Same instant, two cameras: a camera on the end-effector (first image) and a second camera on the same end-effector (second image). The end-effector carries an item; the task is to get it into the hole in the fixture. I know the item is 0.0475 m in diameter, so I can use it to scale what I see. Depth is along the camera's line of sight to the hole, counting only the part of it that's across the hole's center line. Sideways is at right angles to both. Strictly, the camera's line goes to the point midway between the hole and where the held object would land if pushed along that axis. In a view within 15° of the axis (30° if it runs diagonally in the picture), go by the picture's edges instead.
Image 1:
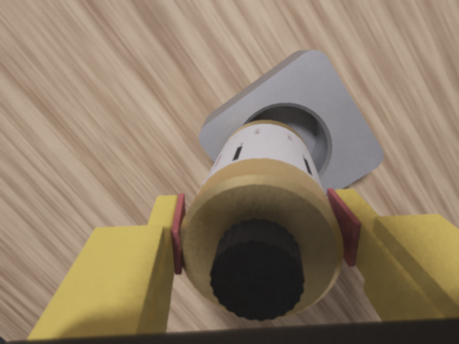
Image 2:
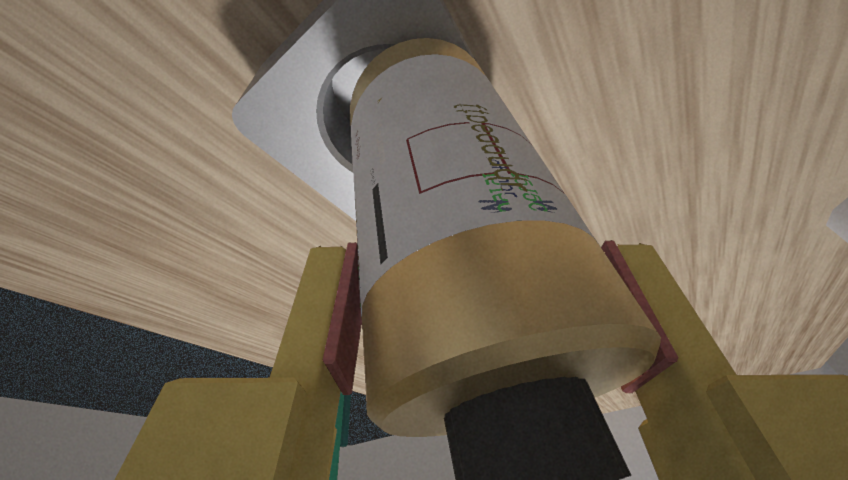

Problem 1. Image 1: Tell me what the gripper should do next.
Swing the item's back end 5 degrees right and 4 degrees away from the camera, pivoting on its leading end. Move the item 11 mm right and 2 mm toward the camera. Then slide it straight in.
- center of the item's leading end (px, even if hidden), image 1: (264, 162)
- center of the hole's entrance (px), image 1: (283, 151)
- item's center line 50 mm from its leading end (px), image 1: (262, 198)
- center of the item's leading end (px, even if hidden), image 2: (420, 113)
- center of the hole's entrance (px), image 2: (392, 125)
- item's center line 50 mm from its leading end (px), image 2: (454, 216)
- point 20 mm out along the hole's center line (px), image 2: (393, 157)
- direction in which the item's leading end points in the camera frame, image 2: [-0.17, -0.76, 0.63]
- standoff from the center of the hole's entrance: 2 mm
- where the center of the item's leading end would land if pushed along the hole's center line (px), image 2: (419, 109)
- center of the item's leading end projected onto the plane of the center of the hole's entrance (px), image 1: (264, 161)
